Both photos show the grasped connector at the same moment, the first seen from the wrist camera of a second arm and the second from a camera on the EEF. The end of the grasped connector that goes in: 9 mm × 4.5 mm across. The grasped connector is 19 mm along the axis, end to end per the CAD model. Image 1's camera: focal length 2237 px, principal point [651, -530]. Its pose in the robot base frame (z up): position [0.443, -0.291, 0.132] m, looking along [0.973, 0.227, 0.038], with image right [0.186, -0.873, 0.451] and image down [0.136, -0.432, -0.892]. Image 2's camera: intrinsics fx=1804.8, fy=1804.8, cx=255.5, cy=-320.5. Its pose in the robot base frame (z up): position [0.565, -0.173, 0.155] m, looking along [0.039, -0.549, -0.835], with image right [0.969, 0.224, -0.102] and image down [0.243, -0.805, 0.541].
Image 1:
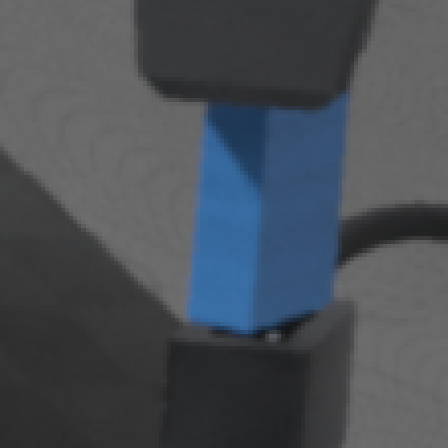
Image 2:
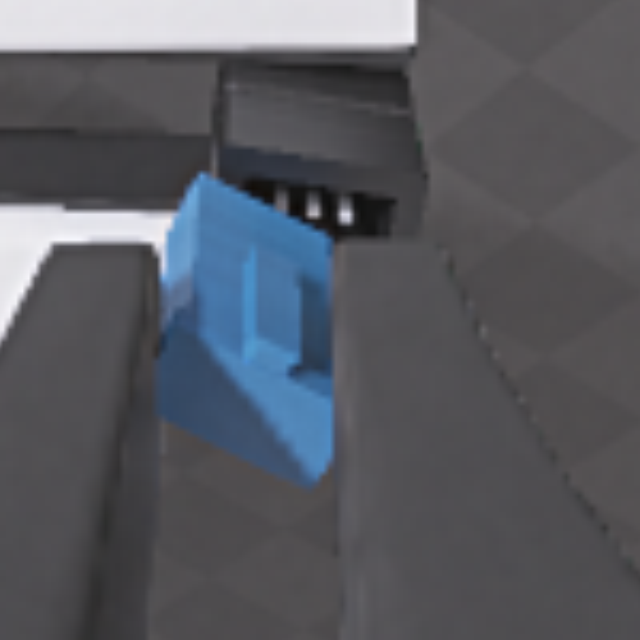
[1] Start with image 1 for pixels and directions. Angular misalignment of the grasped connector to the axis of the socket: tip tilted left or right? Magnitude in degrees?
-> 0°
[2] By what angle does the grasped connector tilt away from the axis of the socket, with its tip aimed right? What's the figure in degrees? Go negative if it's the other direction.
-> 0
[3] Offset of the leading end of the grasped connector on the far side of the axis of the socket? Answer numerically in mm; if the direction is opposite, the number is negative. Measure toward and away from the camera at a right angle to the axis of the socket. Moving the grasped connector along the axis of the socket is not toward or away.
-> -4.2
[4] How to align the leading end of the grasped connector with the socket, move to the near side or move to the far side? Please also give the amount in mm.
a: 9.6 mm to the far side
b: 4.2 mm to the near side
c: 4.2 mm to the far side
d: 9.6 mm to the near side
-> c
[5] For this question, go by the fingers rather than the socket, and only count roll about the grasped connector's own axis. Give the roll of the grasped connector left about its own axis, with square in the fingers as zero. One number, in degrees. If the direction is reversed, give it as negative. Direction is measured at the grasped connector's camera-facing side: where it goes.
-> 29
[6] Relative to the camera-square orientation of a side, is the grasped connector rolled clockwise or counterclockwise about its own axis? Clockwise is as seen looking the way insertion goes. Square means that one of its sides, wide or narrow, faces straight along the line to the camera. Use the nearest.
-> Clockwise
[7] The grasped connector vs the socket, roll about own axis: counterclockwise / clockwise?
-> Clockwise
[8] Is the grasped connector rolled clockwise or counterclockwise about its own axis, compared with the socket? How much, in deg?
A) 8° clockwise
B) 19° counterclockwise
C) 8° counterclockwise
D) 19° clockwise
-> D
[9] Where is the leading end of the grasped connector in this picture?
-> [261, 314]
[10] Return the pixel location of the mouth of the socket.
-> [267, 319]
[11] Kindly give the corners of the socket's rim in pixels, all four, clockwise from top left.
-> [205, 334], [249, 297], [325, 304], [286, 342]
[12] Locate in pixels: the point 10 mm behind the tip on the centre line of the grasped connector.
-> [275, 145]
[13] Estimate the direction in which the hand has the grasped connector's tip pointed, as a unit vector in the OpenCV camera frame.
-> [-0.07, 0.99, -0.13]
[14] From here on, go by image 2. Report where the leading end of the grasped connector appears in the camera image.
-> [247, 232]
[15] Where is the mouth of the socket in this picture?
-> [314, 223]
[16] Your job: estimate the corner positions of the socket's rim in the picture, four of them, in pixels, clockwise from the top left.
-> [246, 174], [396, 198], [382, 271], [233, 248]
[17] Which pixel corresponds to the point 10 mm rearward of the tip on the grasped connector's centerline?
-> [246, 317]
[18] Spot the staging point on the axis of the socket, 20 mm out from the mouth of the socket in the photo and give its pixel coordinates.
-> [325, 406]
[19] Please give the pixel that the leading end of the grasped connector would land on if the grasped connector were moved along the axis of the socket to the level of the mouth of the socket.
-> [247, 222]
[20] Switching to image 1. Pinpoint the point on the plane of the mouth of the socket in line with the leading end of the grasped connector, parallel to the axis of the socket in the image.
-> [259, 336]
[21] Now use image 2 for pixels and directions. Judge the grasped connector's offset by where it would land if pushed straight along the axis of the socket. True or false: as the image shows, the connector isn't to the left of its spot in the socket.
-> False
